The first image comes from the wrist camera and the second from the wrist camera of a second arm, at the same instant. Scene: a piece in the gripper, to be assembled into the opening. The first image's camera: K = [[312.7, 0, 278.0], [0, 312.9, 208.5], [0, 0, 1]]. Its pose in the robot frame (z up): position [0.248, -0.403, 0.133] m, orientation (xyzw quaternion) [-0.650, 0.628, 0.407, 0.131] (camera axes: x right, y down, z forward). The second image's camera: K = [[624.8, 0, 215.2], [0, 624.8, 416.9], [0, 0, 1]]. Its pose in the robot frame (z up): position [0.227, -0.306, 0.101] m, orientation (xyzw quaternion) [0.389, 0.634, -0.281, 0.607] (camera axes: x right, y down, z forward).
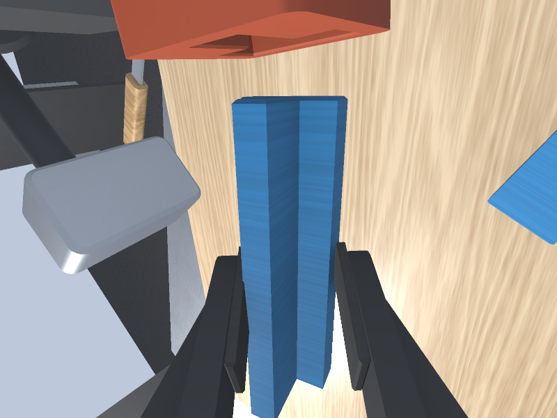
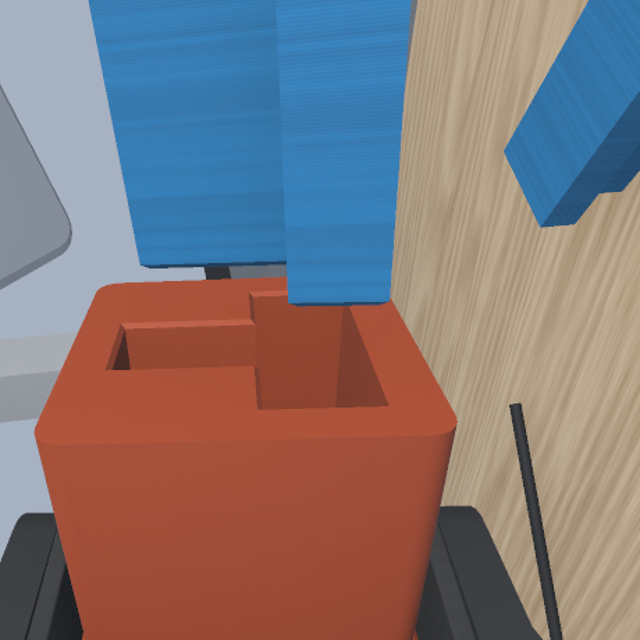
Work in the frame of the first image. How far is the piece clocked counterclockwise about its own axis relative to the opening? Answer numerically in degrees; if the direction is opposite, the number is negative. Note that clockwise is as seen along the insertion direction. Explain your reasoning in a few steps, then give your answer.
Across its tip, its midline runs from (232, 97) to (329, 97)
Matched to the opening, that would run from (237, 97) to (325, 97)
So it's rolled about 9° clockwise
So: -9
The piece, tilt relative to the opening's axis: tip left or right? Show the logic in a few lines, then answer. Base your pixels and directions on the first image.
Tip at (277, 97)
50 mm back along its center line: (280, 317)
If it were straight, that would be at (301, 315)
The difference has a component of 21.5 px left
At about 4.15 px/mm, that's 21.5 / 4.15 = 5.2 mm
Its rear end leans asin(5.2 / 50) = 6° that way, so its tip points right
So: Right
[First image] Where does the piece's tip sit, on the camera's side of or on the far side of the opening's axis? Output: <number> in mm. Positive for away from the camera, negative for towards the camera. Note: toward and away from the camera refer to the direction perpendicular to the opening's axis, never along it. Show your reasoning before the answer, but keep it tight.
The first image: tip at (277, 97), opening at (264, 44)
The second image: tip at (262, 253), opening at (239, 341)
Let g be the gap along the axis, d the offset away from the first image's camera, and s the offset to the right in the first image
s ≈ 1.2 mm
In the first image it looks 8.8 mm out along the axis: 0.99 g + 0.12 d = 8.8
In the second image it looks 2.2 mm across the axis (right is positive): 0.82 d + 0.58 s = 2.2
Solving: g = 8.7 mm, d = 1.8 mm
So: +1.8
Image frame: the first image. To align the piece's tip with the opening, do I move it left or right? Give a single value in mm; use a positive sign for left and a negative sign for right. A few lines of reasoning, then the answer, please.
Tip at (277, 97), opening at (264, 44)
Gap along the axis ≈ 8.7 mm
Pushed straight in, it lands at (271, 44)
Its miss has a component of 7.1 px right
Scale that way ≈ 5.86 px/mm
Offset = 7.1 / 5.86 = 1.2 mm
So: +1.2
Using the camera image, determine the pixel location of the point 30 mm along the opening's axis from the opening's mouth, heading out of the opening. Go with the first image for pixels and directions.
(284, 209)
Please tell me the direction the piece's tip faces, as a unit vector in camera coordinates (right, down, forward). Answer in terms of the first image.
[-0.01, -0.93, -0.36]
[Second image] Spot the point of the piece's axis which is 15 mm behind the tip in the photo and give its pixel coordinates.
(250, 63)
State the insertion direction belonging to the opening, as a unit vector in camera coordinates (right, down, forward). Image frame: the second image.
[0.04, 0.83, 0.55]
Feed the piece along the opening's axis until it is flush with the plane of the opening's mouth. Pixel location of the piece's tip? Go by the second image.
(262, 340)
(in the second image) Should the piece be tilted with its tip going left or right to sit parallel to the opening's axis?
Left
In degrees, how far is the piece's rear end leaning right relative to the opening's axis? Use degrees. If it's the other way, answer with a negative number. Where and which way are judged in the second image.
-3
